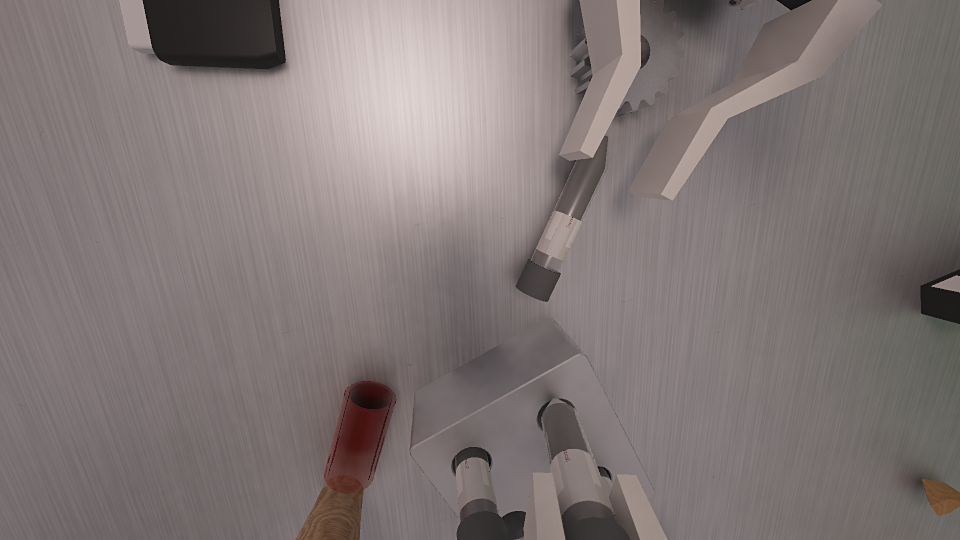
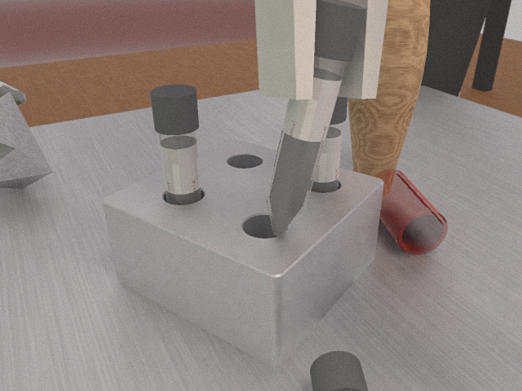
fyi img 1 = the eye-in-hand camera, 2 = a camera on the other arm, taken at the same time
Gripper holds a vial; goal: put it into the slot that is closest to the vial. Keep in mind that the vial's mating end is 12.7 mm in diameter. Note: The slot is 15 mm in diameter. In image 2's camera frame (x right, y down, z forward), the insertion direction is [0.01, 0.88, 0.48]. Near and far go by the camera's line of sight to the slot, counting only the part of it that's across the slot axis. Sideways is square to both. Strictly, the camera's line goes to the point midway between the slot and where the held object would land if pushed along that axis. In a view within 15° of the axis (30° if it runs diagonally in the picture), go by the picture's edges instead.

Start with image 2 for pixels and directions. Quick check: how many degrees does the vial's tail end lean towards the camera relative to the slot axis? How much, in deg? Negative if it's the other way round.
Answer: -1
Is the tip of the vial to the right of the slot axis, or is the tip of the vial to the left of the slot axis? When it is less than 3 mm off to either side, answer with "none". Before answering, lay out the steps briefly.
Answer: Tip at (277, 233), slot at (265, 225)
Gap along the axis ≈ 0.4 mm
Pushed straight in, it lands at (277, 234)
Its miss has a component of 12.8 px to the right
Scale that way ≈ 3.06 px/mm
Offset = 12.8 / 3.06 = 4.2 mm
Final answer: right
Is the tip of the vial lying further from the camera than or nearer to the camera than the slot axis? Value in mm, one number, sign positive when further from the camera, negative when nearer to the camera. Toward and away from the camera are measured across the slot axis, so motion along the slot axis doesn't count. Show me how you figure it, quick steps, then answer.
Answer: Image 2: tip at (277, 233), slot at (265, 225)
Image 1: tip at (555, 401), slot at (556, 416)
Let g be the gap along the axis, d the offset away from image 2's camera, and s the offset to the right in image 2
s ≈ 4.2 mm
In image 2 it looks -2.7 mm out along the axis: 0.85 g + 0.53 d - 0.01 s = -2.7
In image 1 it looks 2.1 mm across the axis (right is positive): -0.8 d - 0.59 s = 2.1
Solving: g = 0.4 mm, d = -5.7 mm
Final answer: -5.7
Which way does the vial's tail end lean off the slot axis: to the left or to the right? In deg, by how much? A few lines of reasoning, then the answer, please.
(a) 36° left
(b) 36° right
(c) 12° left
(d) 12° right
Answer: Tip at (277, 233)
50 mm back along its center line: (317, 81)
If it were straight, that would be at (278, 78)
The difference has a component of 38.6 px to the right
At about 3.68 px/mm, that's 38.6 / 3.68 = 10.5 mm
Its tail end leans asin(10.5 / 50) = 12° that way, so its tip points to the left
Final answer: d
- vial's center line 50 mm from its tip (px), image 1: (586, 516)
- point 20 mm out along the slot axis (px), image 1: (577, 456)
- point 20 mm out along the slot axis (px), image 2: (264, 170)
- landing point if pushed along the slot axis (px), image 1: (554, 401)
